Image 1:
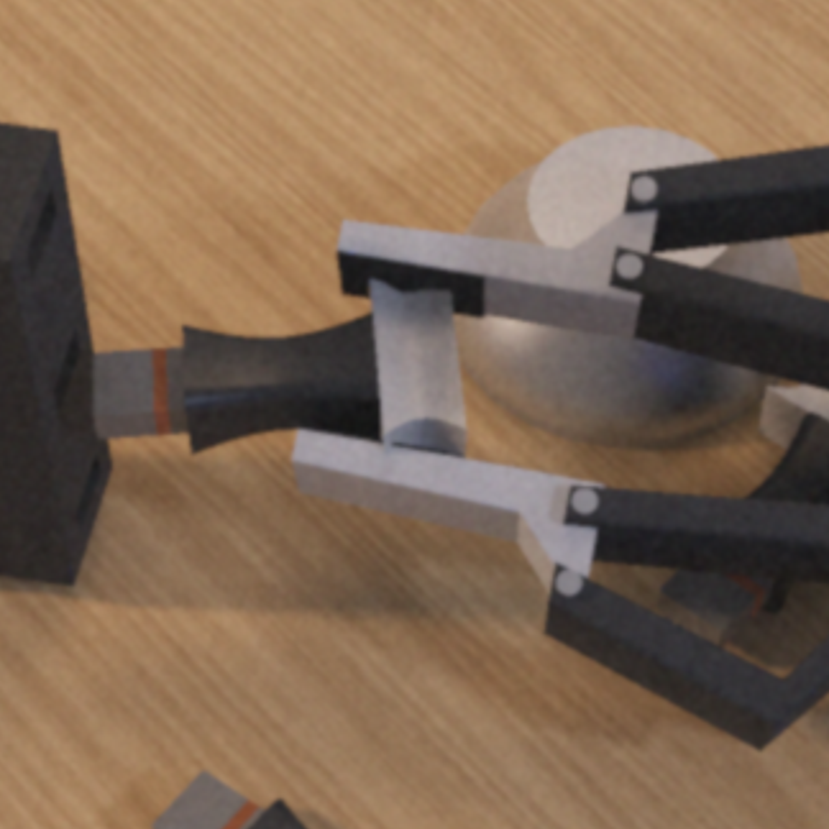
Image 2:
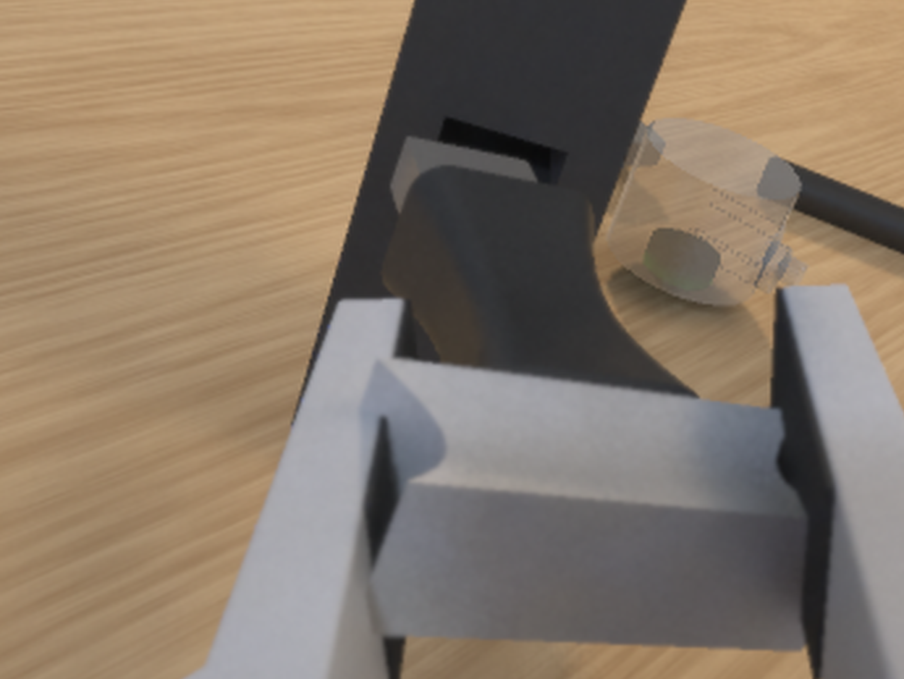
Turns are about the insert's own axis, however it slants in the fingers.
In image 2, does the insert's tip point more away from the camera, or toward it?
away

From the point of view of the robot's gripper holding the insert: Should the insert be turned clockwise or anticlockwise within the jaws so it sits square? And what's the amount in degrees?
23° anticlockwise

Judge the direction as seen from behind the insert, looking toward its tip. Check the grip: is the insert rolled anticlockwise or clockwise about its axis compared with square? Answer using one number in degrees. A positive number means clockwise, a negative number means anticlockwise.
23
